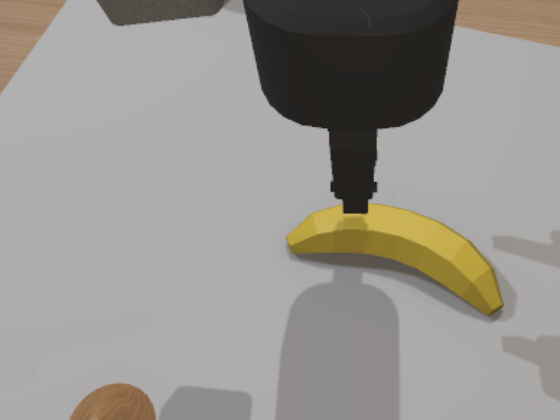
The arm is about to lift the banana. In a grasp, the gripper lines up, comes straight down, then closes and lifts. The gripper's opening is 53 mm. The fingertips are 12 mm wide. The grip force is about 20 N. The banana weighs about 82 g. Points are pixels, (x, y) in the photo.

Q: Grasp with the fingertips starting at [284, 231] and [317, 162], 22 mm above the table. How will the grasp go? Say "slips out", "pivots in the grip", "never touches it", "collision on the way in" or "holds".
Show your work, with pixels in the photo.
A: Way in: clear.
Between the pads: nothing. They close 4 mm to the side of it.
Answer: never touches it
